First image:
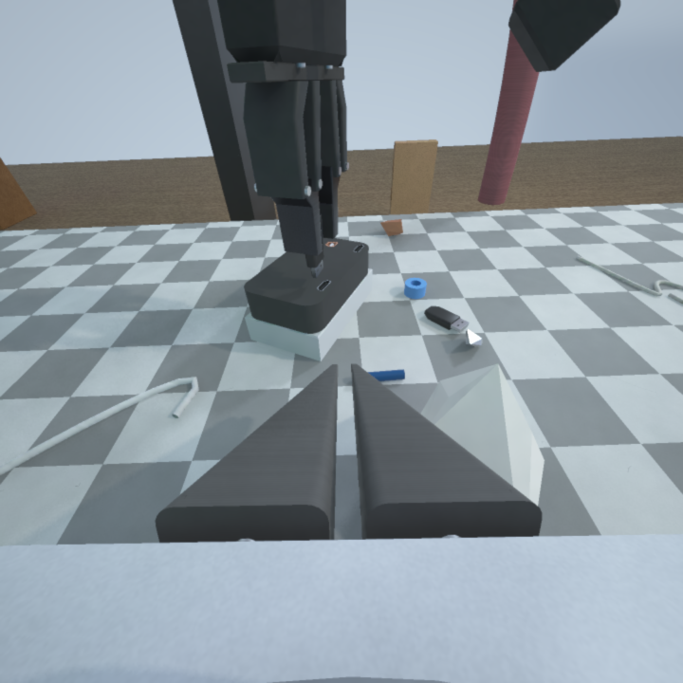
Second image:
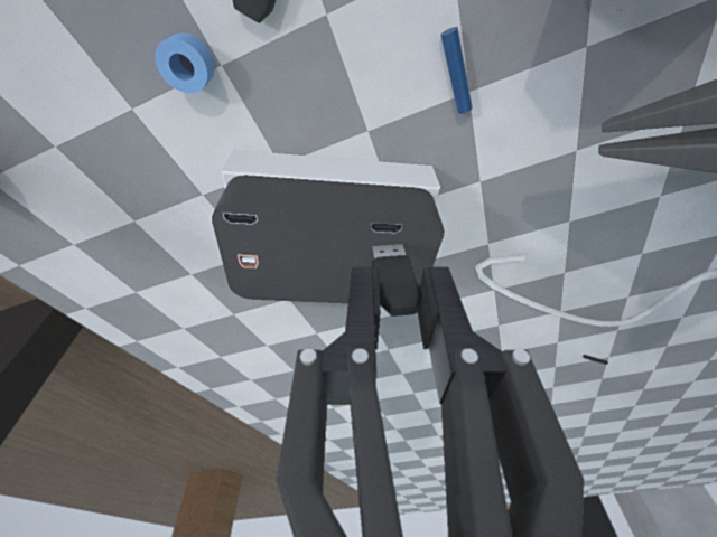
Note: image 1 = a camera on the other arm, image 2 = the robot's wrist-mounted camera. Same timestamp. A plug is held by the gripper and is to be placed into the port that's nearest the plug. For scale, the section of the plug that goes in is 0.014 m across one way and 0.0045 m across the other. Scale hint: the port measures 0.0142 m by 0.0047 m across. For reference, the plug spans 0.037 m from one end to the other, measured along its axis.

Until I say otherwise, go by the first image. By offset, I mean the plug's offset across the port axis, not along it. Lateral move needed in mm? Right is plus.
3.9 mm
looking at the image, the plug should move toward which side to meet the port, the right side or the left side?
the right side
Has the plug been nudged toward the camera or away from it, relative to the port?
Away from it
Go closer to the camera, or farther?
Closer.
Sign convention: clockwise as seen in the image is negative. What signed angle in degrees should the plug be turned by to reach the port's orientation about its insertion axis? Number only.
-6
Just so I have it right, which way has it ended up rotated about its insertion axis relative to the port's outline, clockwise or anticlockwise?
Anticlockwise
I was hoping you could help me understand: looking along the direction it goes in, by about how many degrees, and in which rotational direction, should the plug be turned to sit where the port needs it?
6° clockwise
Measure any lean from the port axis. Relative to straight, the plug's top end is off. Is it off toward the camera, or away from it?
toward
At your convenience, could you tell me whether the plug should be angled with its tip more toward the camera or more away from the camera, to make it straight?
Toward
